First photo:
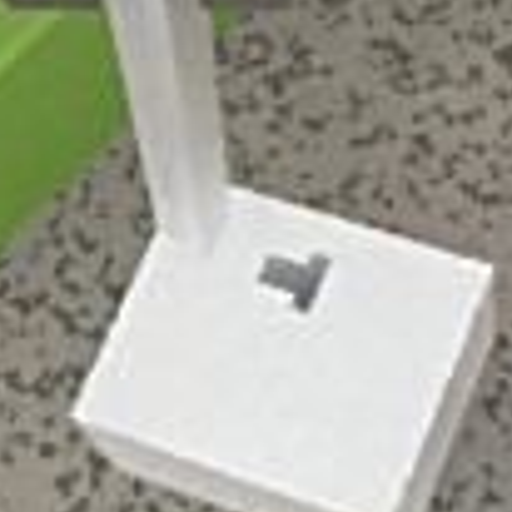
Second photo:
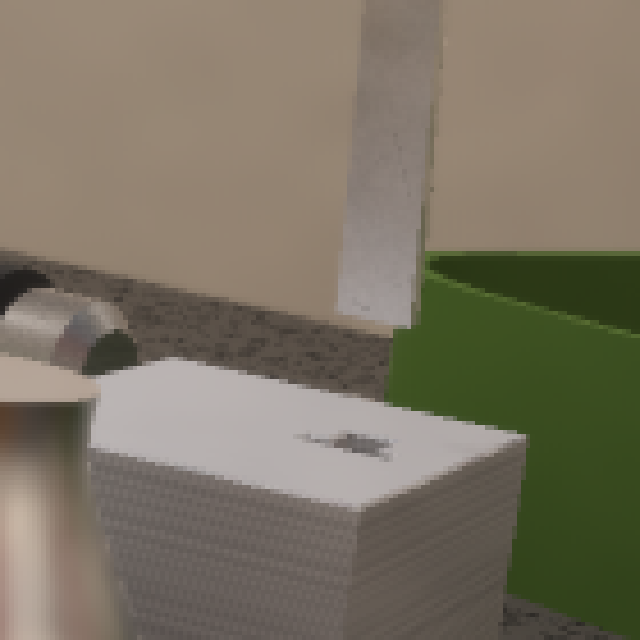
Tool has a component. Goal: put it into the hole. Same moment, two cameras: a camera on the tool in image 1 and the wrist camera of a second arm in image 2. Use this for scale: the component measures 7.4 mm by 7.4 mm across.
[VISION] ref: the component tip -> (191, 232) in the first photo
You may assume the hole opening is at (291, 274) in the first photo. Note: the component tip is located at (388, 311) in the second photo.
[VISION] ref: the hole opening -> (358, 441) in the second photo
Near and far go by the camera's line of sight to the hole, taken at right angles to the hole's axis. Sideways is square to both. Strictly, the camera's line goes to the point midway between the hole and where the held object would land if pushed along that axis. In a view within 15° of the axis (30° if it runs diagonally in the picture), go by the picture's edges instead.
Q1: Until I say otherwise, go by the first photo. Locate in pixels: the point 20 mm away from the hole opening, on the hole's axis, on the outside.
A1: (266, 201)
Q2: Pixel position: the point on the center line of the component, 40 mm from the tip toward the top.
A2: (162, 64)
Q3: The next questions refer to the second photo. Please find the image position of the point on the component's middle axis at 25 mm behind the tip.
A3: (411, 51)
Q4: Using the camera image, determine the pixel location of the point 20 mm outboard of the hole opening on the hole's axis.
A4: (390, 223)
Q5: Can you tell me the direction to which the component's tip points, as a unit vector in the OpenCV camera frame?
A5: [-0.08, 0.98, 0.20]
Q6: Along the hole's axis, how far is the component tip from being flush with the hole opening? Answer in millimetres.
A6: 10 mm
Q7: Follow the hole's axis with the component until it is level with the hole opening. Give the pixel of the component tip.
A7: (372, 419)
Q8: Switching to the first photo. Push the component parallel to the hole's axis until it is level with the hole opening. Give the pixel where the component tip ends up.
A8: (208, 269)
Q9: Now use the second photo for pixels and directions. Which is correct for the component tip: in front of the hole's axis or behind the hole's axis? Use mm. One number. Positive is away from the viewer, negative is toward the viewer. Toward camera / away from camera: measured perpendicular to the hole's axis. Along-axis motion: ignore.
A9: 11
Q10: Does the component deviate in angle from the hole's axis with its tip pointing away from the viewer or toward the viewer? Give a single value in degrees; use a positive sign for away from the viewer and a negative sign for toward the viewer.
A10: 9
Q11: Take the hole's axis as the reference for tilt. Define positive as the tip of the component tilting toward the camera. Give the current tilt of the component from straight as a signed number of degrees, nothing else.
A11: -9
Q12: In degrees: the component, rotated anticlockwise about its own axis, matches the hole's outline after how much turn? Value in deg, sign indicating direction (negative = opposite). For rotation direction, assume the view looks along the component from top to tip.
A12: 1
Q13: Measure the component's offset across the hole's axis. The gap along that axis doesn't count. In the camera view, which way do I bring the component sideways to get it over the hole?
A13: To the left
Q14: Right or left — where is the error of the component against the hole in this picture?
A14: Right
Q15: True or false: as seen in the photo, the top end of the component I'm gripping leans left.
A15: True
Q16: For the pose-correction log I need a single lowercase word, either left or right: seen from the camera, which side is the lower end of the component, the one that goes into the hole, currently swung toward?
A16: right
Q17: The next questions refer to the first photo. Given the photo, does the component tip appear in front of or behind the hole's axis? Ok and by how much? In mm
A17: behind, 5 mm
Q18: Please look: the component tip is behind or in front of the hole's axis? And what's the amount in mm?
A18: behind, 5 mm
